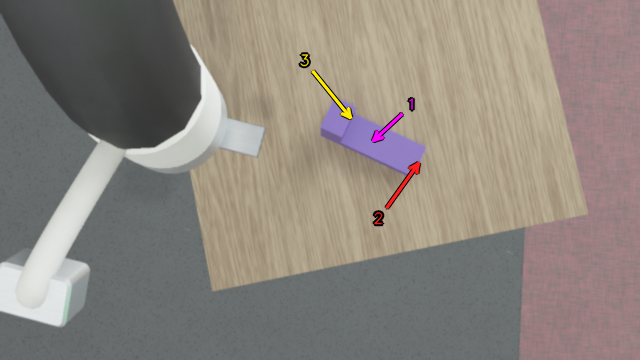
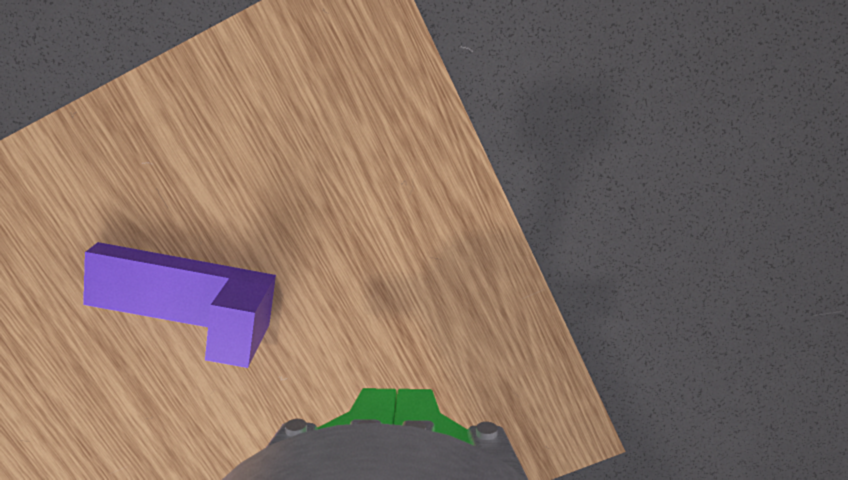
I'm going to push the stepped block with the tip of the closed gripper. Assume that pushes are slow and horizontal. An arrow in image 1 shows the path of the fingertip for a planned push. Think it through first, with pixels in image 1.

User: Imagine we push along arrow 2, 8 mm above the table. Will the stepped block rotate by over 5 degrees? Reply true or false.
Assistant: Center of mass: (361, 134)
Path: (387, 207) to (418, 163)
Looking along the push, its line passes 61 mm right of the center of mass.
Pushing on the right turns it counterclockwise.
Answer: true
